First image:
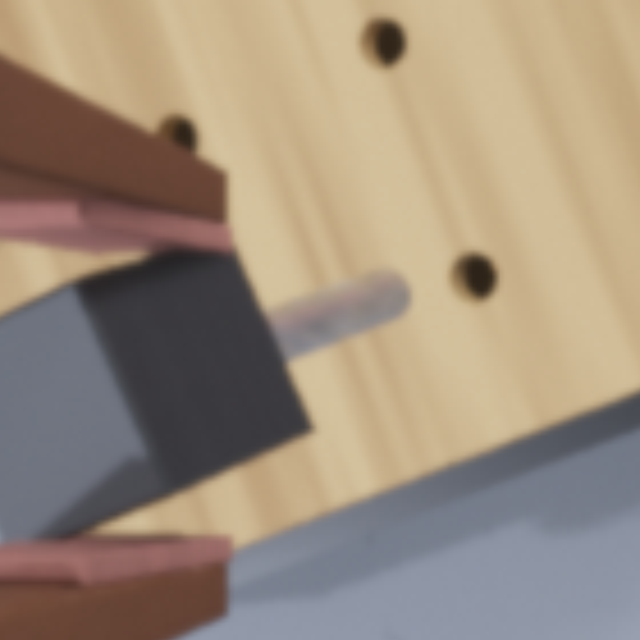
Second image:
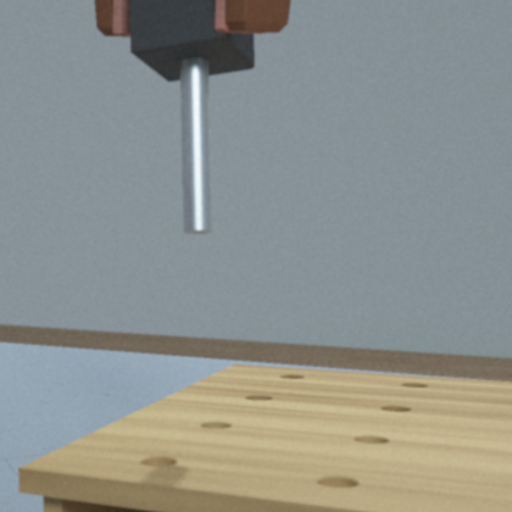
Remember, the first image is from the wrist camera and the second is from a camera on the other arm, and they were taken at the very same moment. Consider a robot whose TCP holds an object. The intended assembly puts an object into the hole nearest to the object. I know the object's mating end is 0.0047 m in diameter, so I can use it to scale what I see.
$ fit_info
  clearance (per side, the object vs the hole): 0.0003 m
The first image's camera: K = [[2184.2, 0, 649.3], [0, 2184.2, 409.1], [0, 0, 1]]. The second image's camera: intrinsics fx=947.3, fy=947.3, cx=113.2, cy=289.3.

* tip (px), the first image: (388, 293)
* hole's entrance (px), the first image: (473, 277)
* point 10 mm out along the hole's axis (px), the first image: (436, 282)
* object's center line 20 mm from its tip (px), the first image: (259, 342)
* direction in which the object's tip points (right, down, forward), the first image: [0.40, -0.24, 0.88]
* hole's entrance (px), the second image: (215, 424)
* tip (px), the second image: (197, 232)
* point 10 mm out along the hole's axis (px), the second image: (215, 366)
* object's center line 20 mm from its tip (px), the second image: (195, 112)
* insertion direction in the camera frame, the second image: [0.00, 1.00, 0.08]
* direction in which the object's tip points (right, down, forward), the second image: [0.01, 0.99, -0.10]
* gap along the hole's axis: 32.6 mm
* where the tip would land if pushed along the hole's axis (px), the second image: (197, 429)
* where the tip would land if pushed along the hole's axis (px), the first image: (519, 275)
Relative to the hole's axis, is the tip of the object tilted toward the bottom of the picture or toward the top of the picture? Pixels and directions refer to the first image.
up
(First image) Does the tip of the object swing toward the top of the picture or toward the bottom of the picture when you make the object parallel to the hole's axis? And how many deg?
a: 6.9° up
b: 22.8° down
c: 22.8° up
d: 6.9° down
d
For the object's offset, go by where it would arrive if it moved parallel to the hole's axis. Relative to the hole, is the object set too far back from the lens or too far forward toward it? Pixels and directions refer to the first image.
Too far forward toward the lens, 4.9 mm.
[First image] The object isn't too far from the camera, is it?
No, it isn't.
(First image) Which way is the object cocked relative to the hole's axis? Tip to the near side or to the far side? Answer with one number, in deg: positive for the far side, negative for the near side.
-8.0
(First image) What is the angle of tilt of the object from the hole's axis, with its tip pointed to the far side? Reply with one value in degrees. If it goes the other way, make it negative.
-8.0
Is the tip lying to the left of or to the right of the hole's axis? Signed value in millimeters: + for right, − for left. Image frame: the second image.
-3.0
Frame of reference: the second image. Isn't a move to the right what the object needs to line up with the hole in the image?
Yes
